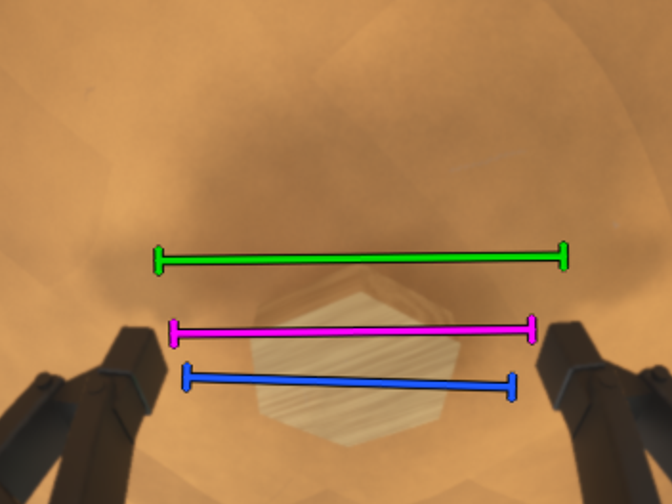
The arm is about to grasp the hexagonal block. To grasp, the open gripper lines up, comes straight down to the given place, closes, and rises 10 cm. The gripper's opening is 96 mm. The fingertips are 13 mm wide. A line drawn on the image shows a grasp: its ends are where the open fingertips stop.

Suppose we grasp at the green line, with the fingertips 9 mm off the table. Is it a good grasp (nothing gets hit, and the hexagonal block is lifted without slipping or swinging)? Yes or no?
No
